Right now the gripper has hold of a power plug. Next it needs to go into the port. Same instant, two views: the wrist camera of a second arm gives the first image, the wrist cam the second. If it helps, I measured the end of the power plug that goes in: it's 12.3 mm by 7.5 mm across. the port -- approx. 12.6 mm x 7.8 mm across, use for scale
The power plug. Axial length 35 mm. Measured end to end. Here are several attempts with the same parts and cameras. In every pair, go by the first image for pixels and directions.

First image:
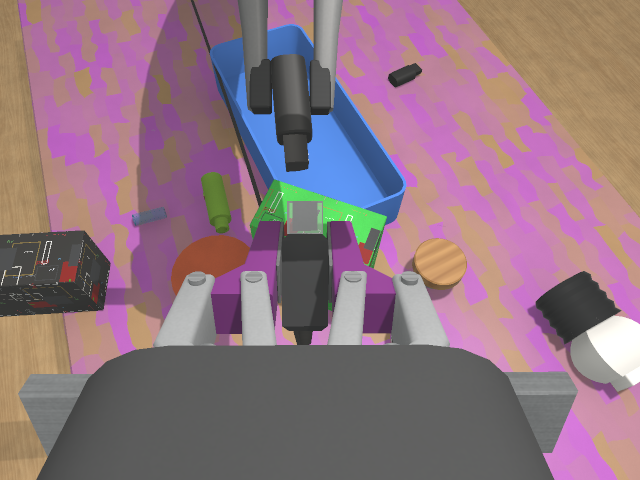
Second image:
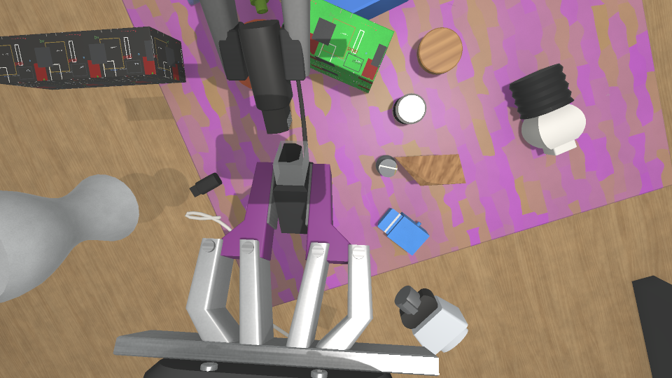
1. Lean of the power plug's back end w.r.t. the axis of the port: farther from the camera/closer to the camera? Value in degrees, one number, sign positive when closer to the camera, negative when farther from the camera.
-7.2

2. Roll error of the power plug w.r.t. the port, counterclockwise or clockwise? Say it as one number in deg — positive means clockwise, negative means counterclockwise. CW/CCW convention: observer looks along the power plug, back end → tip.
-1.8

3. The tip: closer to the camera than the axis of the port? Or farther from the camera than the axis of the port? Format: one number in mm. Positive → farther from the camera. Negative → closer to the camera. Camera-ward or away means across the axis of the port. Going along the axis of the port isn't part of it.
+0.7

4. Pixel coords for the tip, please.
[297, 166]

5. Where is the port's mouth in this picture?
[305, 201]

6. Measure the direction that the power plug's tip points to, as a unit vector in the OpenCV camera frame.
[0.09, 0.99, -0.08]

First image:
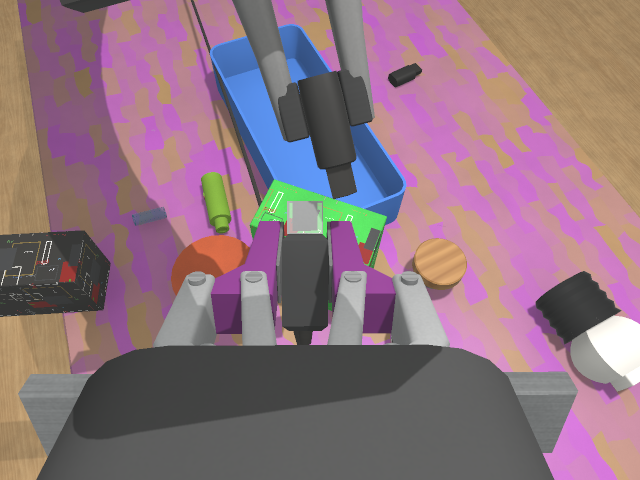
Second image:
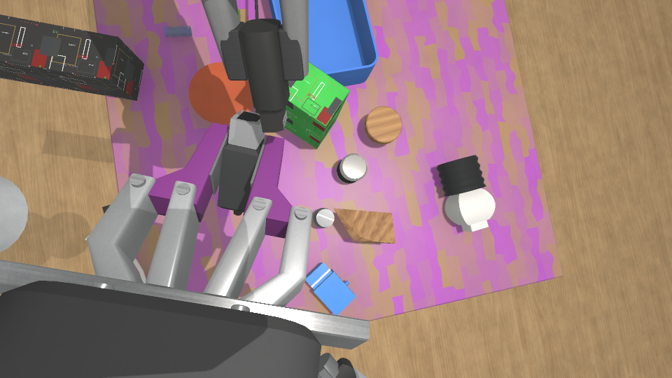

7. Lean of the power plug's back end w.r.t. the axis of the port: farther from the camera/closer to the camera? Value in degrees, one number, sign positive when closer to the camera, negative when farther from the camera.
+16.1

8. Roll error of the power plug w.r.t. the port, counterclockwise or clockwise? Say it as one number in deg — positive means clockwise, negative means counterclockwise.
+1.0

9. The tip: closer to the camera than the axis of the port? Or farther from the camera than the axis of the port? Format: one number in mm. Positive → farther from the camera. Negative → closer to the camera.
-10.4

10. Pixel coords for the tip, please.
[343, 192]

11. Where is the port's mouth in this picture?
[305, 201]

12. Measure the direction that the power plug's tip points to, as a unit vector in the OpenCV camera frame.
[0.24, 0.92, 0.30]

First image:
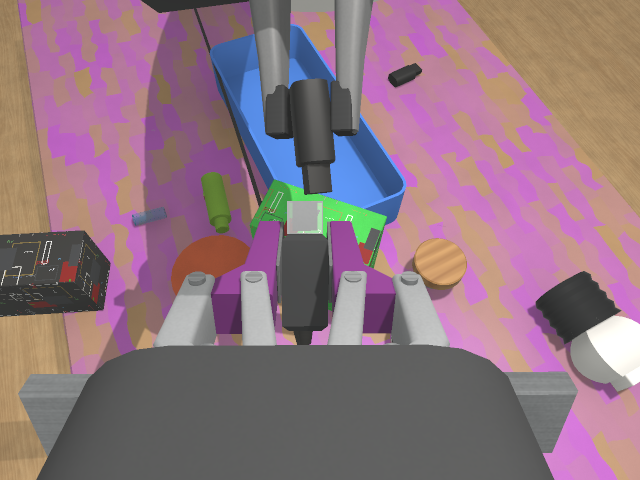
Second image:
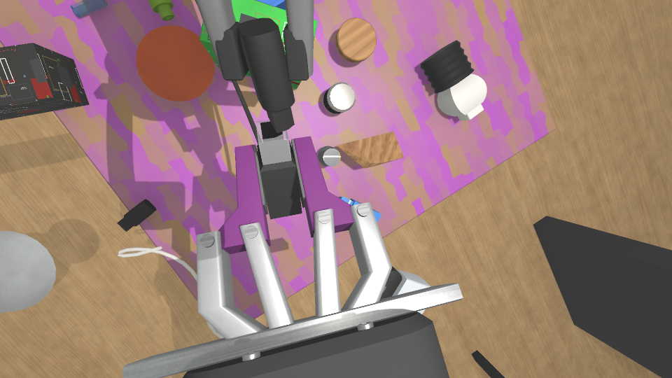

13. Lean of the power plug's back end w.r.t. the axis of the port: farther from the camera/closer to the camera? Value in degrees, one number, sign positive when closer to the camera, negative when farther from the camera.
+2.4

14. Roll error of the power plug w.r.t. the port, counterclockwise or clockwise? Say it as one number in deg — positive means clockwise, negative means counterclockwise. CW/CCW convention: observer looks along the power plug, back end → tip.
-9.4

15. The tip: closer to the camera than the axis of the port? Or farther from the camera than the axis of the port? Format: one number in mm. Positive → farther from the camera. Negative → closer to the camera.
-0.6

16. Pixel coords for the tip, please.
[318, 193]

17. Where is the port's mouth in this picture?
[305, 201]

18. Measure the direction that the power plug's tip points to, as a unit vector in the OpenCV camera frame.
[0.10, 0.99, 0.08]

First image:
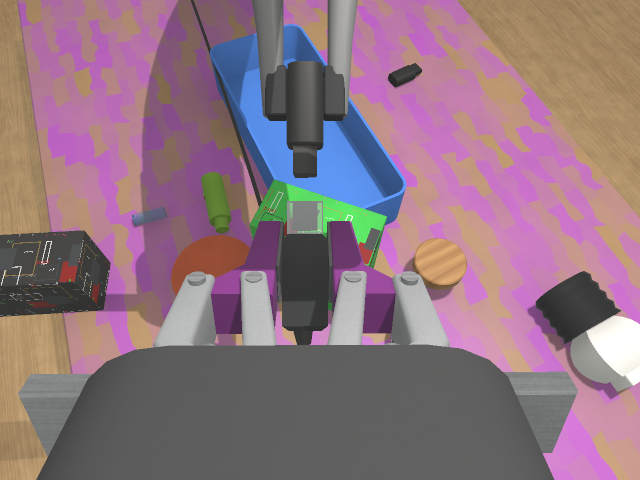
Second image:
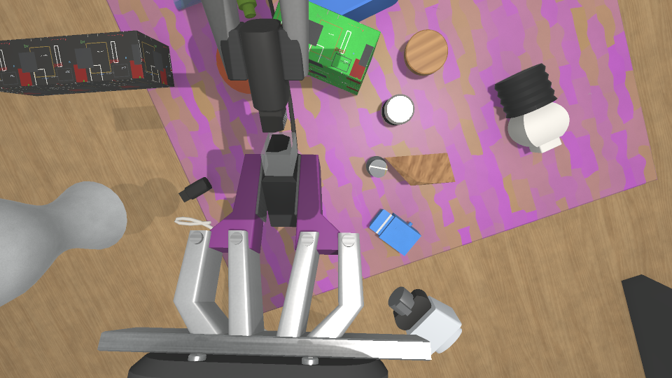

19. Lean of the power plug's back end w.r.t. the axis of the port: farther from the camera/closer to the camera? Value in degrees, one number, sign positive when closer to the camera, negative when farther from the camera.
0.0

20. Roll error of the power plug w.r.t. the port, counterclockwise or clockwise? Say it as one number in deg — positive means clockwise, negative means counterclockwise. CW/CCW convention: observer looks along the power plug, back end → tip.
0.0

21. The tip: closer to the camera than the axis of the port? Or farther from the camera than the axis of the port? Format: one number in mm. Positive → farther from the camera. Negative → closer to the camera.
0.0

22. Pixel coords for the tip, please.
[305, 176]

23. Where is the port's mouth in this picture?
[305, 201]

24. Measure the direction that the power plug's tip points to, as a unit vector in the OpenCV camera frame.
[0.00, 1.00, 0.04]

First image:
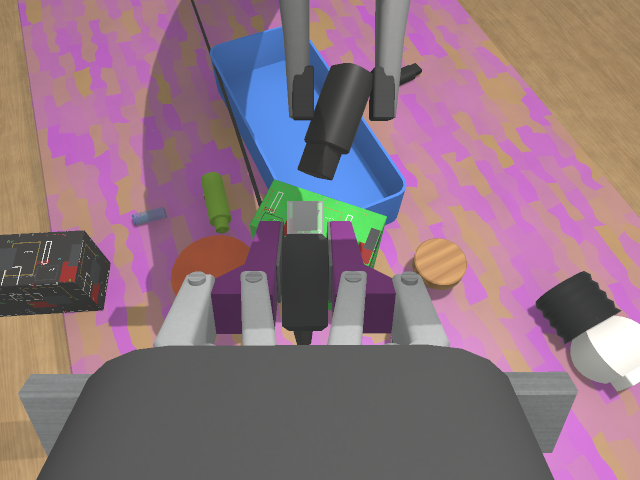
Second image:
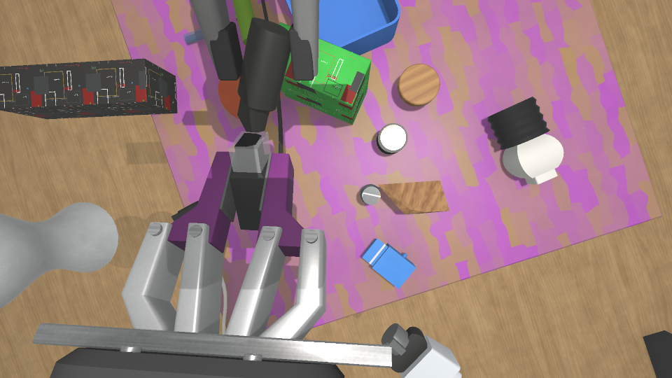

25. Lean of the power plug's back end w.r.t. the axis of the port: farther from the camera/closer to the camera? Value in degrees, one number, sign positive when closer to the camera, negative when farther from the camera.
-0.9

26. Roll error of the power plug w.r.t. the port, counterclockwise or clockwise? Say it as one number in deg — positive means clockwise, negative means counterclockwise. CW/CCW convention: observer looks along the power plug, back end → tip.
-32.4

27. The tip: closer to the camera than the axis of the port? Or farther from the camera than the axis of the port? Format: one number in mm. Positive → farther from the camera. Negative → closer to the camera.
-4.1

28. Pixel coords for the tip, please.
[315, 175]

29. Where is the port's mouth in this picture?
[305, 201]

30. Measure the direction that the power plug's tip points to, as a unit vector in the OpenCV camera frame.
[-0.33, 0.94, 0.02]

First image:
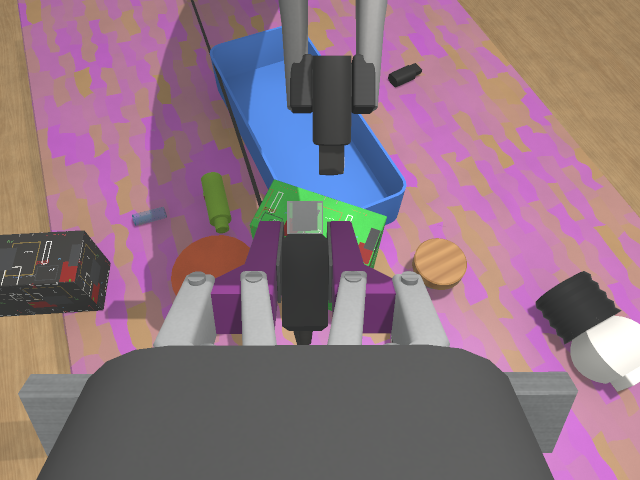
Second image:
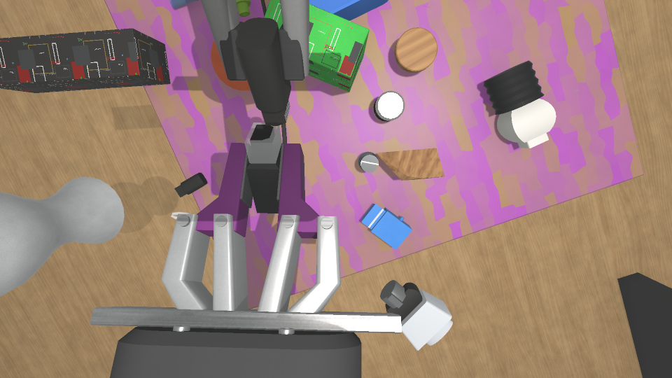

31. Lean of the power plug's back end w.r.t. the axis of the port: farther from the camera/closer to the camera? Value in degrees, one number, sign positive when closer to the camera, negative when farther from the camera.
+18.7

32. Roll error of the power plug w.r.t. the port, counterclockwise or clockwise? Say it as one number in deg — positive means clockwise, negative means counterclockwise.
+4.6

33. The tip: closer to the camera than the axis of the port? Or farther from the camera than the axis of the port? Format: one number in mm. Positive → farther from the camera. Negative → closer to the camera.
-2.6

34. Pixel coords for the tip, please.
[332, 170]

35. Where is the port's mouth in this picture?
[305, 201]

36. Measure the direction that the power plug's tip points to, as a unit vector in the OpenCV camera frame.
[0.01, 0.93, 0.36]
